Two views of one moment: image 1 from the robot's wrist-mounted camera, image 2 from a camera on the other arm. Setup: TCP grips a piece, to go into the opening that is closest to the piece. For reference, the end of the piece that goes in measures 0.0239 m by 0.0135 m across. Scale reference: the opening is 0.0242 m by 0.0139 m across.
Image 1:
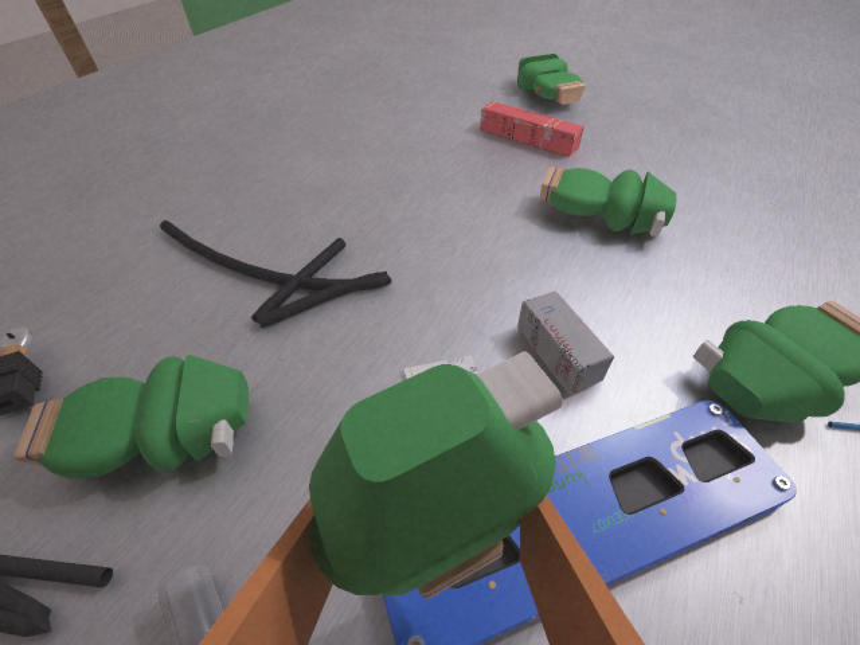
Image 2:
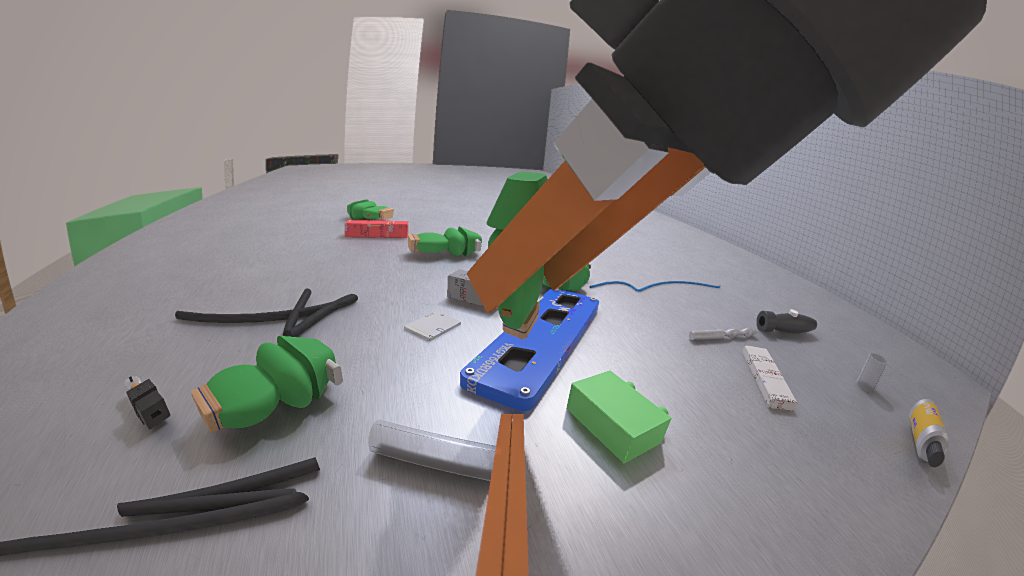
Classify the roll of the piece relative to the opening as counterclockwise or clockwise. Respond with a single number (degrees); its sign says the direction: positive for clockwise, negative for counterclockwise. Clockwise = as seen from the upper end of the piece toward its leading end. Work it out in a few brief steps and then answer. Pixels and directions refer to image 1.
Across its leading end, its midline runs from (416, 574) to (489, 533)
Matched to the opening, that would run from (415, 570) to (491, 537)
So it's rolled about 6° counterclockwise
Answer: -6

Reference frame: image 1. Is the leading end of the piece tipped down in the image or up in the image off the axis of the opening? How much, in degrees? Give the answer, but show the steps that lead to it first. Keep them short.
Leading end at (453, 553)
50 mm back along its center line: (434, 485)
If it were straight, that would be at (461, 478)
The difference has a component of 6.0 px down in the image
At about 5.22 px/mm, that's 6.0 / 5.22 = 1.1 mm
Its upper end leans asin(1.1 / 50) = 1° that way, so its leading end points up in the image
Answer: Up, 1 deg

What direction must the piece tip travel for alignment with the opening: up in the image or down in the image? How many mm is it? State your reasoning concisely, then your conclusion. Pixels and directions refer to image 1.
Leading end at (453, 553), opening at (478, 550)
Gap along the axis ≈ 27.2 mm
Pushed straight in, it lands at (451, 577)
Its miss has a component of 27.4 px down in the image
Scale that way ≈ 3.42 px/mm
Offset = 27.4 / 3.42 = 8.0 mm
Answer: Up, 8.0 mm

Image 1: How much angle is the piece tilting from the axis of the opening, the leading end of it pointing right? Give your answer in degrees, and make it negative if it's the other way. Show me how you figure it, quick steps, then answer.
Leading end at (453, 553)
50 mm back along its center line: (434, 485)
If it were straight, that would be at (461, 478)
The difference has a component of 27.5 px left
At about 5.31 px/mm, that's 27.5 / 5.31 = 5.2 mm
Its upper end leans asin(5.2 / 50) = 6° that way, so its leading end points right
Answer: 6

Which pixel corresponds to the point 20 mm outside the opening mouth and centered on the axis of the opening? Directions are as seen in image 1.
(483, 530)

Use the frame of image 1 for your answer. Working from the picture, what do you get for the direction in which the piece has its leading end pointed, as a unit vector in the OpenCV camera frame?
[0.11, 0.64, 0.76]

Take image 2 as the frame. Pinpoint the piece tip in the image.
(520, 325)

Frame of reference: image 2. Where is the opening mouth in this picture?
(516, 357)

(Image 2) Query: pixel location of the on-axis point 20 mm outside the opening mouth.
(520, 327)

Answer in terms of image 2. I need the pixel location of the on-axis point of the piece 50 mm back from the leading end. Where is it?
(524, 232)

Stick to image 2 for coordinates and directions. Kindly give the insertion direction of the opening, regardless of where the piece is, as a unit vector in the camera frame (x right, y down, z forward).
[-0.09, 0.92, 0.38]

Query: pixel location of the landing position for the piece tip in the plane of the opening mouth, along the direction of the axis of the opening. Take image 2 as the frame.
(515, 369)

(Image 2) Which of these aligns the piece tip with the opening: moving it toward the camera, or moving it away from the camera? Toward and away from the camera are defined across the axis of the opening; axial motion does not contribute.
Away

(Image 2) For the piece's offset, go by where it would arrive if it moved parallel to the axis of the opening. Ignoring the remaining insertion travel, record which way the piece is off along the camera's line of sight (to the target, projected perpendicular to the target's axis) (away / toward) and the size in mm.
Toward, 12.2 mm

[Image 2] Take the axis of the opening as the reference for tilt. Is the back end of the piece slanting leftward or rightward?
It slants leftward.
